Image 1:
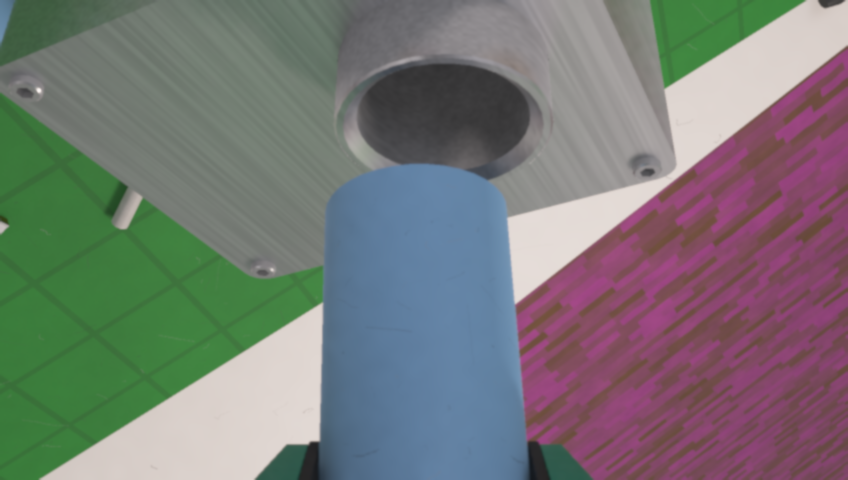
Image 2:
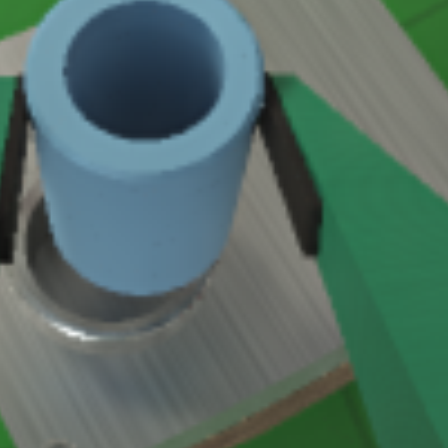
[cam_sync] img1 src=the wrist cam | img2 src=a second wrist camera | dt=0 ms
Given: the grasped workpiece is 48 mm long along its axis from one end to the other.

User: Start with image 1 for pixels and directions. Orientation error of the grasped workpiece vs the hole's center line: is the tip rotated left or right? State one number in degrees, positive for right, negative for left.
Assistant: -2
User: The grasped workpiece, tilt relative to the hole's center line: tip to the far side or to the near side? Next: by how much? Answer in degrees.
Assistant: Near side, 2°
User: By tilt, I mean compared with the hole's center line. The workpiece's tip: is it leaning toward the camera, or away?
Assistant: toward
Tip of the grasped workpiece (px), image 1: (416, 215)
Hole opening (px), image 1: (443, 130)
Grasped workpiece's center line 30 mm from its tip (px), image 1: (421, 404)
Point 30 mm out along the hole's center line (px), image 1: (444, 297)
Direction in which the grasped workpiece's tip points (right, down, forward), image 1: [-0.03, -0.87, 0.49]
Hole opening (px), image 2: (110, 238)
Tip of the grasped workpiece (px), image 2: (141, 209)
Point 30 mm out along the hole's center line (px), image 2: (115, 178)
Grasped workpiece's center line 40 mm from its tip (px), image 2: (144, 99)
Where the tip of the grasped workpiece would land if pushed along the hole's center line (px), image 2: (137, 239)
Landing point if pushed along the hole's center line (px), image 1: (416, 130)
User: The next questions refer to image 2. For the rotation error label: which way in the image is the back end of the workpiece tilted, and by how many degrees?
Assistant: Left, 2°
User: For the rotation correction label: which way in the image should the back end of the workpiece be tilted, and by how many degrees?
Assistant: Right, 2°
